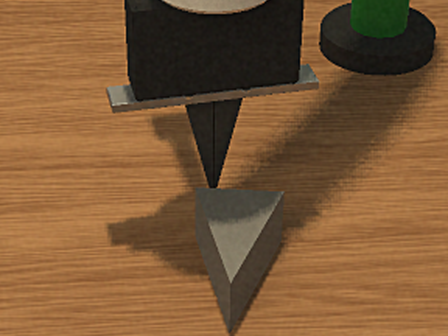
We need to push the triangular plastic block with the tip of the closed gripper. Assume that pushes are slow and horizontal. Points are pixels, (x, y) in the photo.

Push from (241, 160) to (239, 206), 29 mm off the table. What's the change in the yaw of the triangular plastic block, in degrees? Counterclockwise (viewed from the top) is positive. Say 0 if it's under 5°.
0
